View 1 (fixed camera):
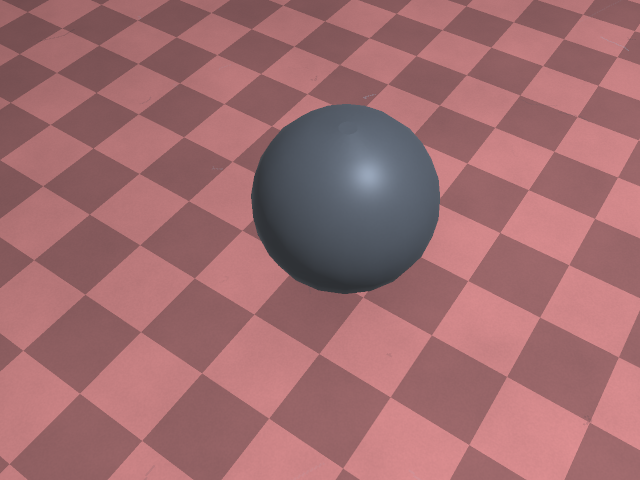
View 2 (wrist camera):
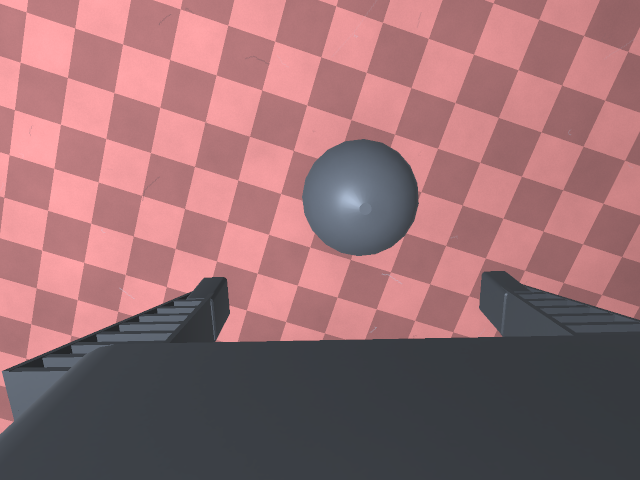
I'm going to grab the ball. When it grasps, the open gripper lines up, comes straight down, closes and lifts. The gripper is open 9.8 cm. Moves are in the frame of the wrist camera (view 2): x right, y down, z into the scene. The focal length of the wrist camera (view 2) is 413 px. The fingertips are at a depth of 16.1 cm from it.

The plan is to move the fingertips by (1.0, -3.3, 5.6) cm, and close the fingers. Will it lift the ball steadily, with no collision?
No.

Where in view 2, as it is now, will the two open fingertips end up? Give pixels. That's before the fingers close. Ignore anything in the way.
(272, 219) and (458, 214)

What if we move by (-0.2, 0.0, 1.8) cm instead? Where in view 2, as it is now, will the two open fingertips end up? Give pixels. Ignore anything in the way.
(234, 290) and (460, 285)

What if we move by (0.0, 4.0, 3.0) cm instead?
(242, 373) and (455, 369)

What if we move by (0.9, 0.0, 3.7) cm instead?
(264, 285) and (468, 281)

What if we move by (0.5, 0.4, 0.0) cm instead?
(240, 305) and (492, 300)

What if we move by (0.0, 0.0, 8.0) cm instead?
(258, 277) and (426, 274)

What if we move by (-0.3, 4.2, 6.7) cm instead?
(249, 356) and (426, 352)

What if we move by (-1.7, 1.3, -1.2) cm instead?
(174, 338) and (445, 332)

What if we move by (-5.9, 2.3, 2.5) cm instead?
(111, 339) and (326, 335)
